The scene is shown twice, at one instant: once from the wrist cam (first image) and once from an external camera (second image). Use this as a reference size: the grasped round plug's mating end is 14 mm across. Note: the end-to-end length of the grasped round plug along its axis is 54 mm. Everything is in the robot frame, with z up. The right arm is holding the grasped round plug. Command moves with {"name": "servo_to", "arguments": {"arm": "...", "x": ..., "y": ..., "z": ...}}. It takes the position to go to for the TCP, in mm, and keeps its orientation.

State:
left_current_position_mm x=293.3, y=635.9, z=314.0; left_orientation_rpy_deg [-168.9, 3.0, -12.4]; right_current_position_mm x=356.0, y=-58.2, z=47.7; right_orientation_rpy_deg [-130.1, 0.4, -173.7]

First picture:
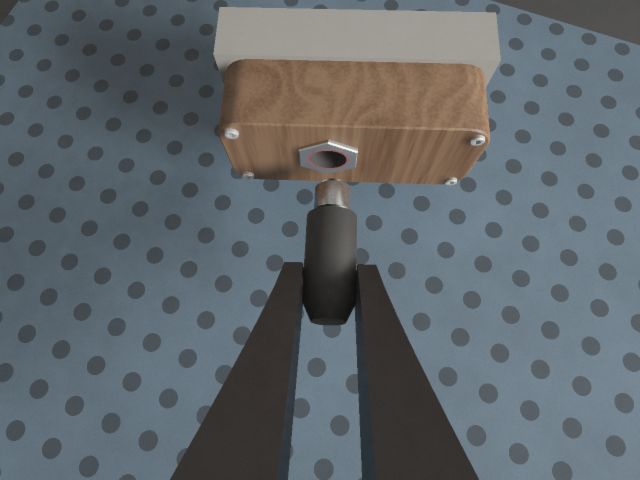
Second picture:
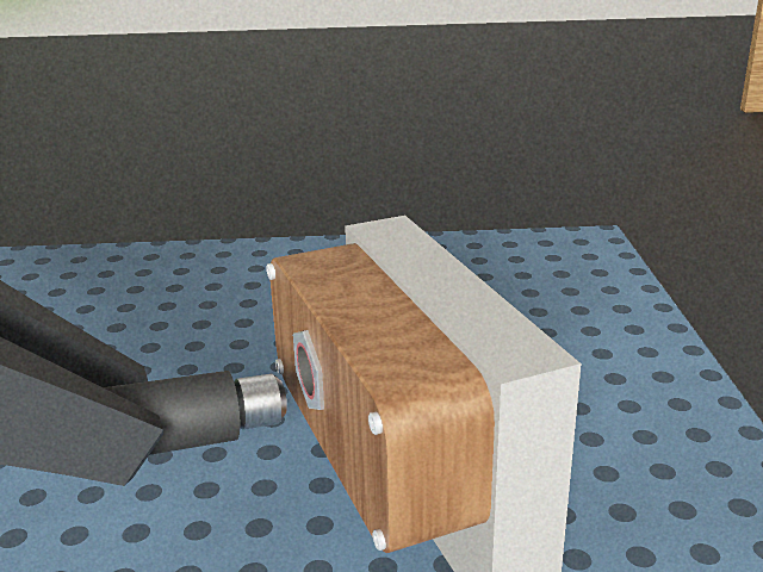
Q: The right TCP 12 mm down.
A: {"name": "servo_to", "arguments": {"arm": "right", "x": 356.0, "y": -58.2, "z": 35.7}}
